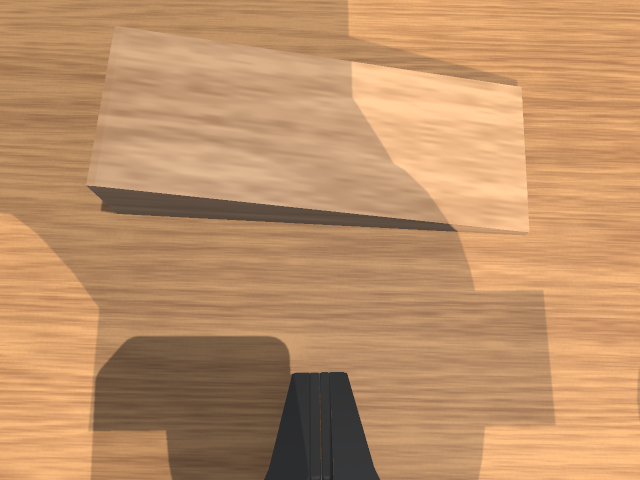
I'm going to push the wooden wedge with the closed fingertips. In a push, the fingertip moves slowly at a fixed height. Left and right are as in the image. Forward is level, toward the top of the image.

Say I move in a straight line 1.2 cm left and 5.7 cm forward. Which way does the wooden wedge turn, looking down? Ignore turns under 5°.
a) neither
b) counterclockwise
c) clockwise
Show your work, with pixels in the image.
The push goes from [319, 376] to [277, 168].
In the image, it goes mostly up.
The center of mass is at [273, 136]. Projected to the push's height, it's at [274, 141].
The push's line passes through the center of mass.
Pushing up, through the center of mass, slides it with almost no turn.
Answer: a
